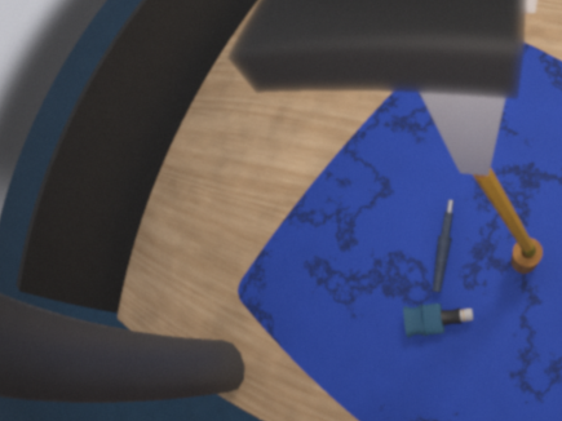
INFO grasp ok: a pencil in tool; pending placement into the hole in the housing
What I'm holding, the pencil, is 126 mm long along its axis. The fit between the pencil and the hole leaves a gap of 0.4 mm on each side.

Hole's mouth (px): [527, 252]
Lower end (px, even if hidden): [530, 251]
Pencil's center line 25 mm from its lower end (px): [523, 239]
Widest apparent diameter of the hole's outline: 13 px
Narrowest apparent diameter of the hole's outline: 13 px
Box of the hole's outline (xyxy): [521, 245, 534, 258]
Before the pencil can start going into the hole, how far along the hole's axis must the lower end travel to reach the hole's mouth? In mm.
Unclear when looking along the axis: roughly 0 to 9 mm. A side view would help.
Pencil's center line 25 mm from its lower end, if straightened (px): [533, 244]
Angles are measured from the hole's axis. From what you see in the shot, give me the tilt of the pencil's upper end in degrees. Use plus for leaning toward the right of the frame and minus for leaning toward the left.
-16°
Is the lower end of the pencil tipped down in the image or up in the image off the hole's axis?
Down
